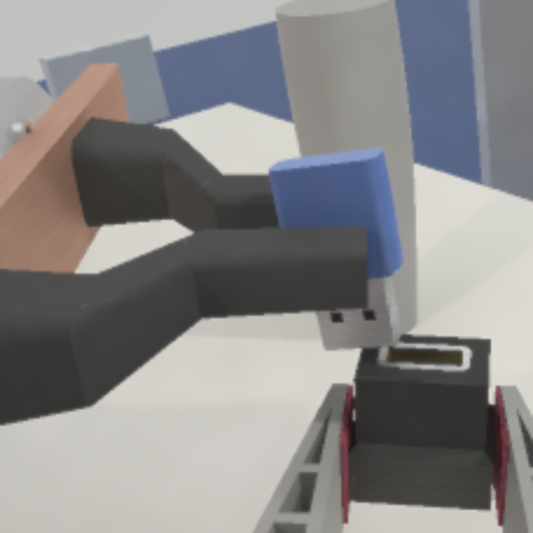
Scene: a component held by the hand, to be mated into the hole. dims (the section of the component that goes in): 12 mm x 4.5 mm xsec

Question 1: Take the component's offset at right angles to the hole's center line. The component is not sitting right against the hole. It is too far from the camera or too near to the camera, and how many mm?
Too far from the camera, by 1.5 mm.

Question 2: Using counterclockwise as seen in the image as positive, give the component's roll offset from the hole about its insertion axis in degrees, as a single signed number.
-5

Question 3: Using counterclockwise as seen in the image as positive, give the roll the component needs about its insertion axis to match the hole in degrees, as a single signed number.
5

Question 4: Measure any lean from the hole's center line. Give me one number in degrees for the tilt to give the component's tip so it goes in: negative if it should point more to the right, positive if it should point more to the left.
+9°

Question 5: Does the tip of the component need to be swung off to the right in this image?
No.

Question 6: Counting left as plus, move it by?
-9.8 mm

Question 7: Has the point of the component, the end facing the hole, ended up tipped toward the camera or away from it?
Toward the camera

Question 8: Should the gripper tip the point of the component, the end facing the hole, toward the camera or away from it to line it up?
Away from it

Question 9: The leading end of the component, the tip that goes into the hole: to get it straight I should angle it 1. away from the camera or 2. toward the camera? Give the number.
1

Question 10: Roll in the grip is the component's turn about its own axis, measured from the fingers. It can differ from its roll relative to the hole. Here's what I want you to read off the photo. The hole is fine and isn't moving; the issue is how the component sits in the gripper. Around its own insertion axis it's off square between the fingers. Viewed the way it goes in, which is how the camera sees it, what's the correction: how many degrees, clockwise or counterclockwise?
13 degrees counterclockwise

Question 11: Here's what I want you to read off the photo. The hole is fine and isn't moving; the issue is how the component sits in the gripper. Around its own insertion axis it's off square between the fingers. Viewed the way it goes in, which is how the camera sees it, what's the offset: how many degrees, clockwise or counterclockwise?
13 degrees clockwise

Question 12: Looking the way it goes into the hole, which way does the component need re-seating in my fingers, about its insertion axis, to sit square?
Counterclockwise
